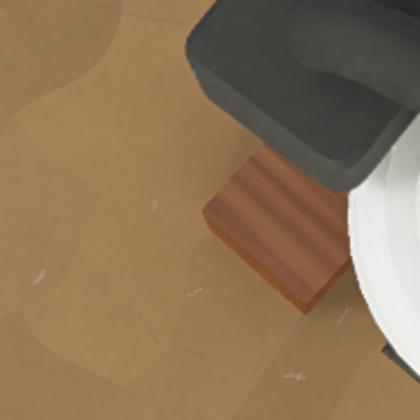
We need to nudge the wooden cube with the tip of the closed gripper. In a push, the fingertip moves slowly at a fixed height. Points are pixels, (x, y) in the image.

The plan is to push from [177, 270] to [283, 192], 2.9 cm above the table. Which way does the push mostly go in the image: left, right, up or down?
right

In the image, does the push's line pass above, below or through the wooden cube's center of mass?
Above it

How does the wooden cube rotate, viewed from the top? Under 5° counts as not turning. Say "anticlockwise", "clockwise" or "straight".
clockwise
